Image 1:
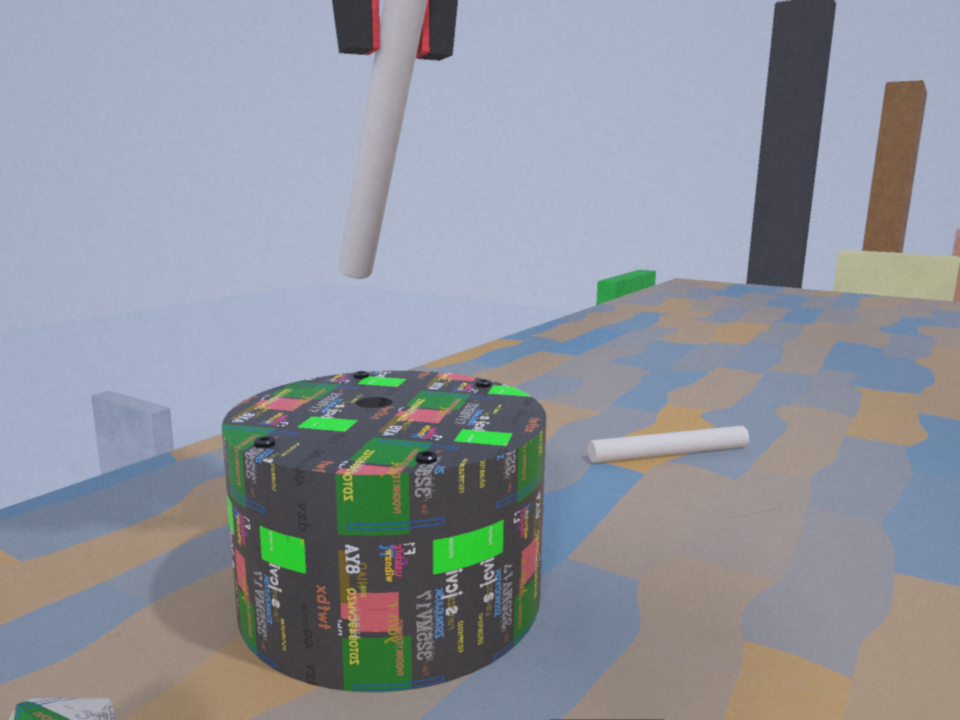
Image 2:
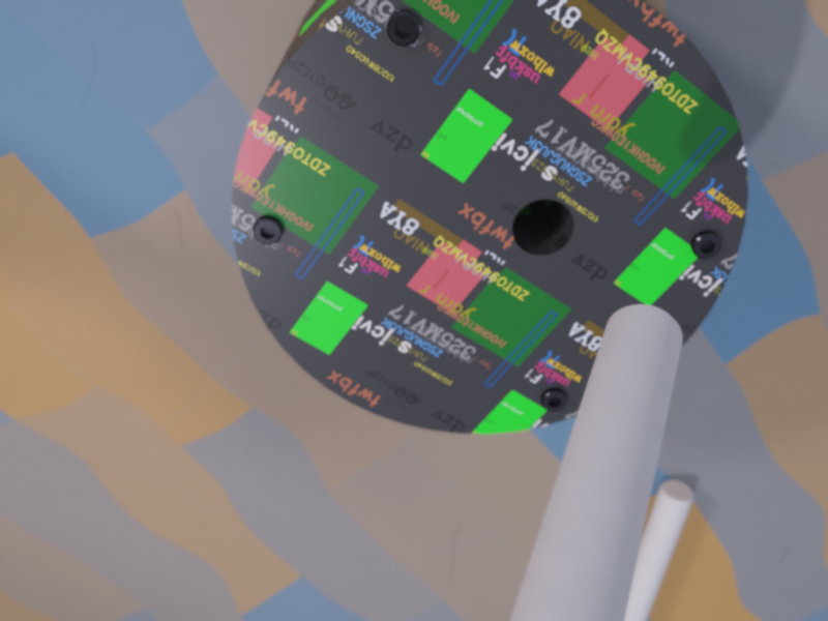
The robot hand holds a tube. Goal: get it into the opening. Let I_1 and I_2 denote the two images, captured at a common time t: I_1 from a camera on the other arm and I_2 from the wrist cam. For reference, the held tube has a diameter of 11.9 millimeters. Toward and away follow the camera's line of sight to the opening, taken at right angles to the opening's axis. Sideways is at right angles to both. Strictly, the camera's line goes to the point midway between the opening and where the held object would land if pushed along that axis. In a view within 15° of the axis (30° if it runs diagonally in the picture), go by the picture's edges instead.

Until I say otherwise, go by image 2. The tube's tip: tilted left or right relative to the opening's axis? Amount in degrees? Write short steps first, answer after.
Tip at (644,331)
50 mm back along its center line: (576,587)
If it were straight, that would be at (757,581)
The difference has a component of 172.8 px left
At about 9.07 px/mm, that's 172.8 / 9.07 = 19.1 mm
Its rear end leans asin(19.1 / 50) = 22° that way, so its tip points right
Final answer: right, 22°
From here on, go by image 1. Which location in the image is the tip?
(354,271)
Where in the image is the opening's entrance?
(374,402)
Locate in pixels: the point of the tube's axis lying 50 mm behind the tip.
(381,130)
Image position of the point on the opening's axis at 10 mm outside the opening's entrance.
(373,375)
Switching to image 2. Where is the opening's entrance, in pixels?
(543,227)
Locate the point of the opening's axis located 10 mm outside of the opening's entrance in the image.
(550,249)
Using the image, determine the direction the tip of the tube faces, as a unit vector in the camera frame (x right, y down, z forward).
[0.37, -0.57, 0.73]
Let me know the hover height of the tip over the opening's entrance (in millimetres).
45.4 mm
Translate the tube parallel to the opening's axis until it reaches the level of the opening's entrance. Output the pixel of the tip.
(591,213)
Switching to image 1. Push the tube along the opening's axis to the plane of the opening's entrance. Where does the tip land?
(358,395)
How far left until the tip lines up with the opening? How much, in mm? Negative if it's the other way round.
-5.4
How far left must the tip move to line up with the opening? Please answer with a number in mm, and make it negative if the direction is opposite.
-5.4
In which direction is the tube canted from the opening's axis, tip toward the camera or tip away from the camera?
away
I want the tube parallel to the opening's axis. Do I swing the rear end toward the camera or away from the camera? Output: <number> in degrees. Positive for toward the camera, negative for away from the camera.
-20
